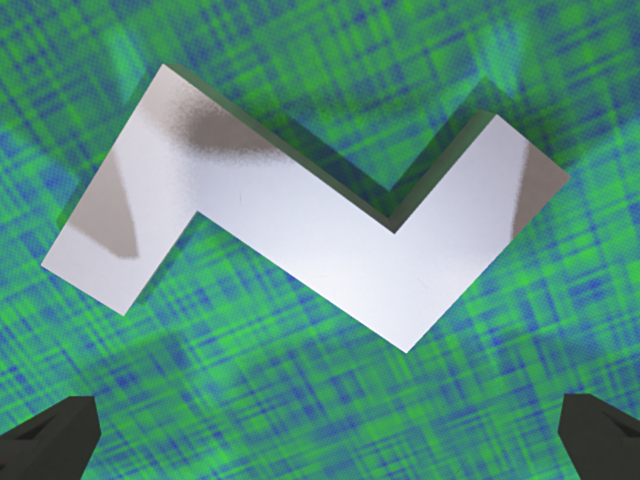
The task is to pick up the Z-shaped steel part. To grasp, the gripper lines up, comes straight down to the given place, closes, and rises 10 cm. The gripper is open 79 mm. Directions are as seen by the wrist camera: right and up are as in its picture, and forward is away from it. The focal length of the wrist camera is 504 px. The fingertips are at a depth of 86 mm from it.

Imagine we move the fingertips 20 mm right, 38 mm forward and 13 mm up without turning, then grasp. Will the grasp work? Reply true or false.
false
